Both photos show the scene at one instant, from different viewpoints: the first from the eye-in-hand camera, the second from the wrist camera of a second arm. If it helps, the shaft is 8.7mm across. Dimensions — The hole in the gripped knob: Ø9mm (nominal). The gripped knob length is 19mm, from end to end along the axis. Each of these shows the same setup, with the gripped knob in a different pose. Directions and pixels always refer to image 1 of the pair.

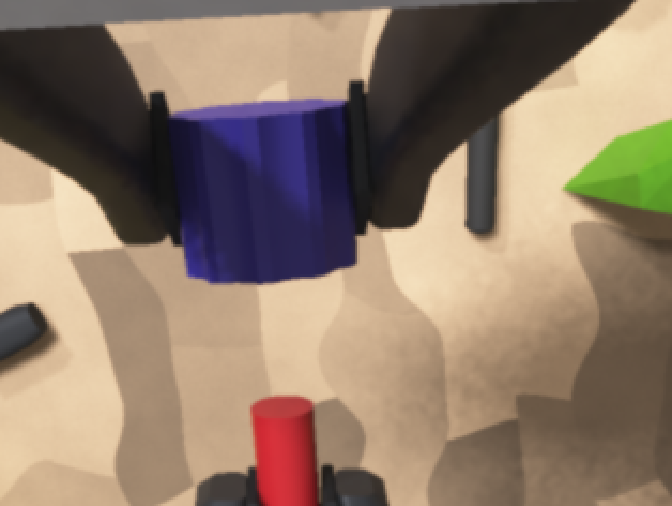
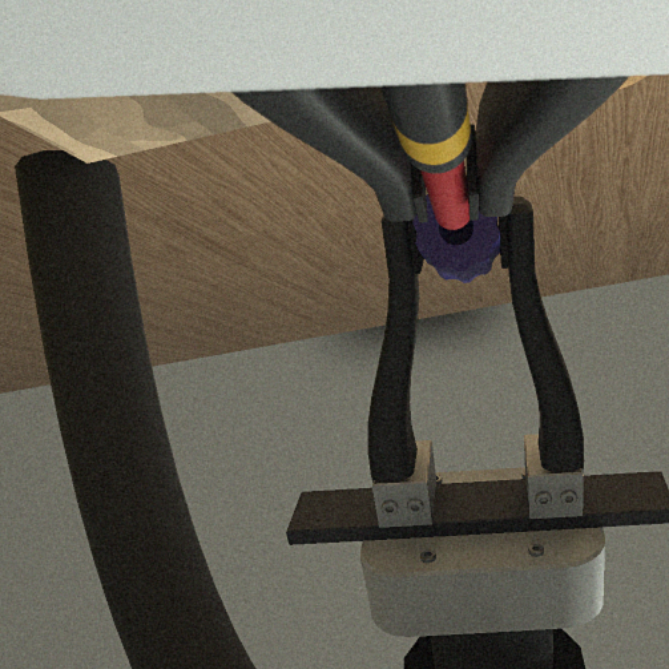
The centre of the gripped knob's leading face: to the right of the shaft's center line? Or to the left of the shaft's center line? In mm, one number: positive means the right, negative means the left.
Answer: 0.4
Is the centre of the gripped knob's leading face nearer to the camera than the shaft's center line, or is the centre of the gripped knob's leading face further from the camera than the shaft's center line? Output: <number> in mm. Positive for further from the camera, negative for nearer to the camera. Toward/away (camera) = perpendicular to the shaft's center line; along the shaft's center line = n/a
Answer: 1.7
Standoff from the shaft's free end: 18.7 mm

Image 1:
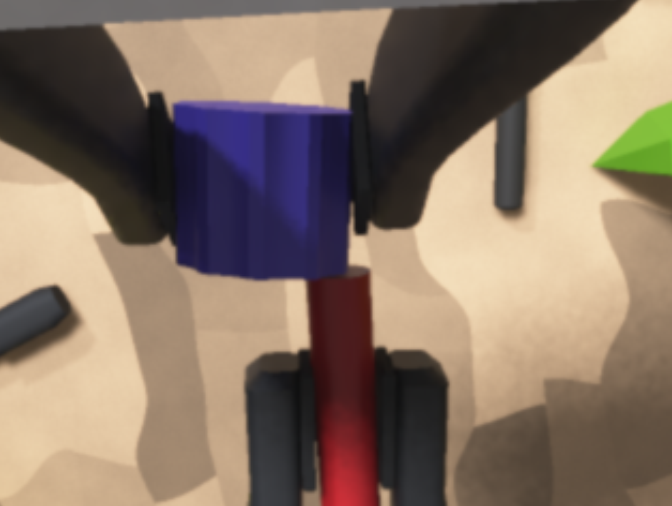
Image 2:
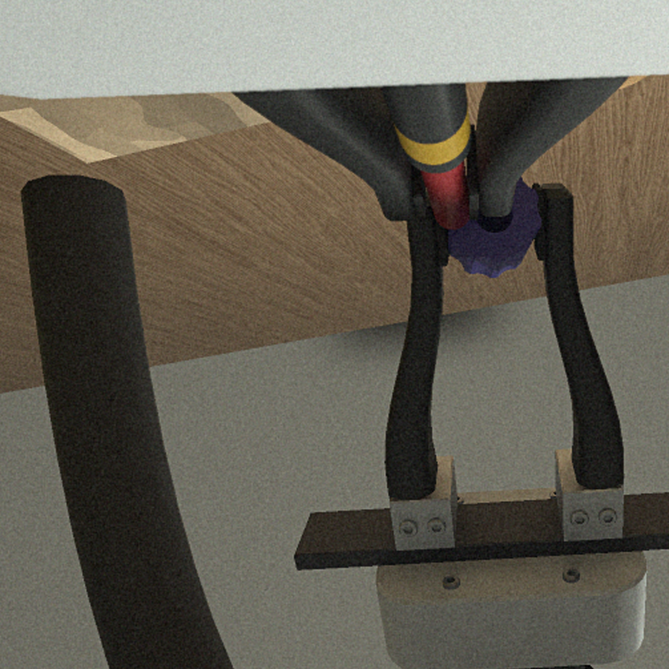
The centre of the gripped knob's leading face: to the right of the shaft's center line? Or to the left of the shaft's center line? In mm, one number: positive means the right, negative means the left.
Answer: -9.5
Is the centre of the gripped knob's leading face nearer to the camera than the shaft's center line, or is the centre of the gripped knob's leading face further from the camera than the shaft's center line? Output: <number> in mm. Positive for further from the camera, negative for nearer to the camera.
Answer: -0.7
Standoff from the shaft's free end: 1.7 mm

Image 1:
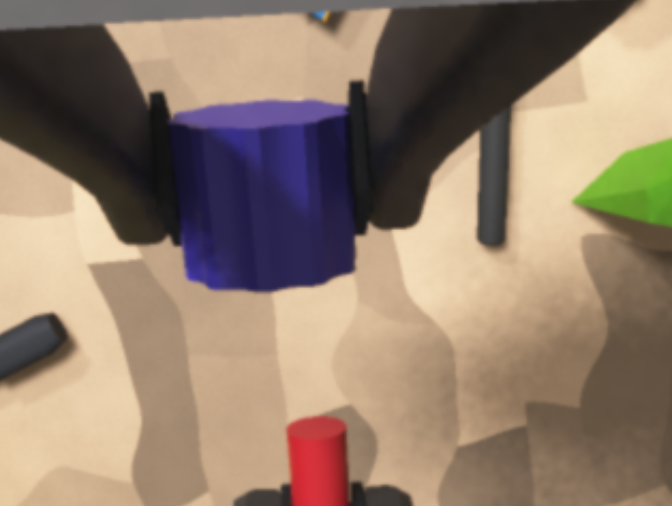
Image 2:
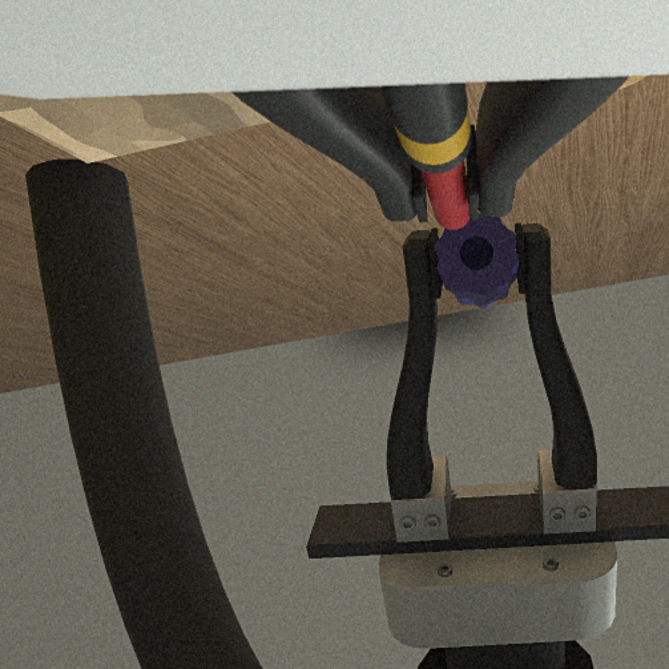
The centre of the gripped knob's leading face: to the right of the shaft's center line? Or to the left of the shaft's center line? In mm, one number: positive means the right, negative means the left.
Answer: -4.4
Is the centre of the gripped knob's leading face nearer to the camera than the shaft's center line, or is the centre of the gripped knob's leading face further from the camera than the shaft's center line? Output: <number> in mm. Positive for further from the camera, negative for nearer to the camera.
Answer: -3.8
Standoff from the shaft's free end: 24.0 mm

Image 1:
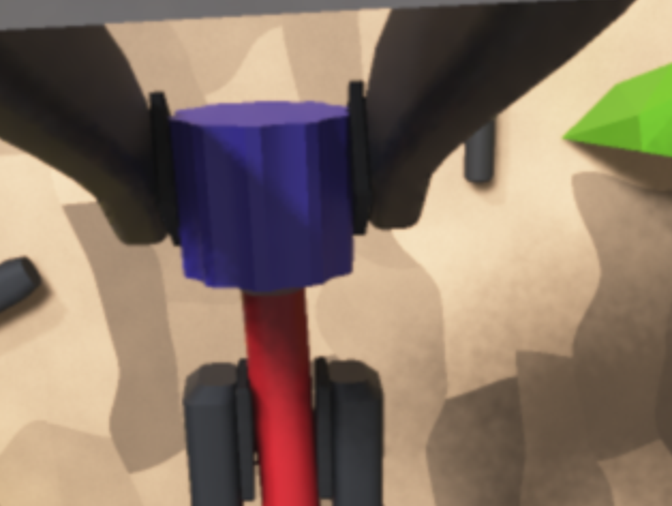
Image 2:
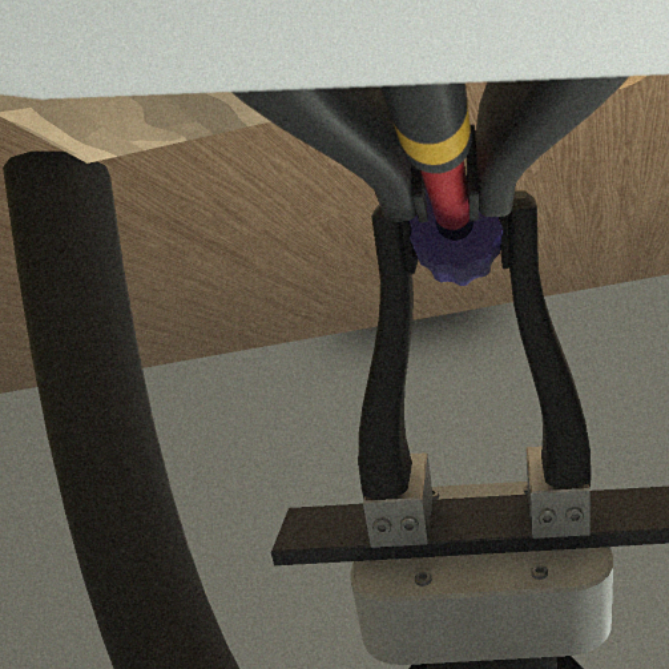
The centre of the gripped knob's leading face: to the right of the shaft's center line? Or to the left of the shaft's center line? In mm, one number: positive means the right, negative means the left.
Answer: -0.2
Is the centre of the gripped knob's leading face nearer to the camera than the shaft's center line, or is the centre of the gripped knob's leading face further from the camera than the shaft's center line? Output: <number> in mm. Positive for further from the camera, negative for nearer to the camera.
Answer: -1.6
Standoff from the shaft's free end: 2.9 mm

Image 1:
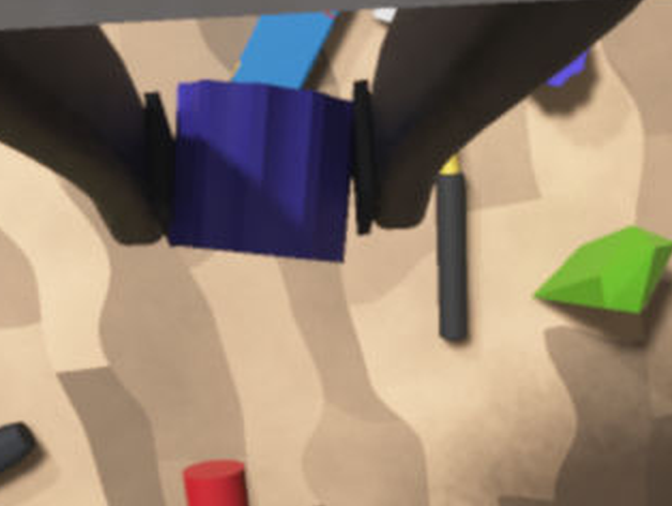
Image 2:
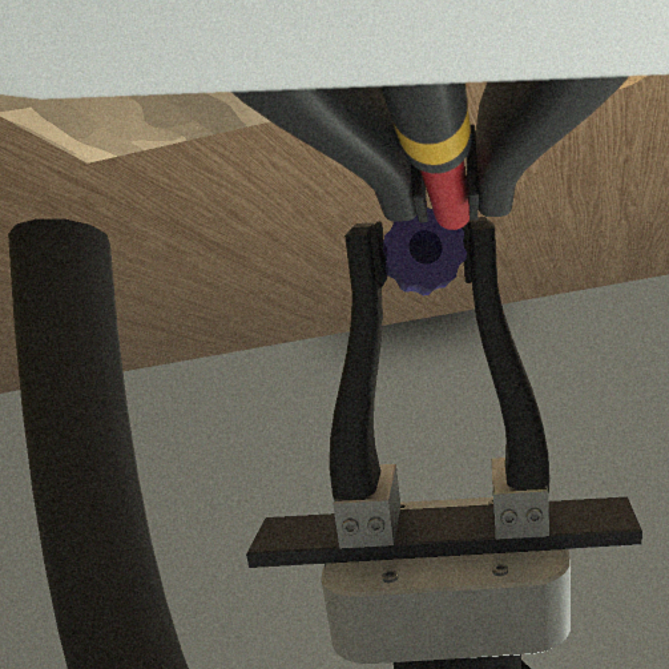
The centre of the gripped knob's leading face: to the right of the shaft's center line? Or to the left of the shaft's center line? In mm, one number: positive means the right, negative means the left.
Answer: 9.3
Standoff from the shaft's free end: 27.8 mm
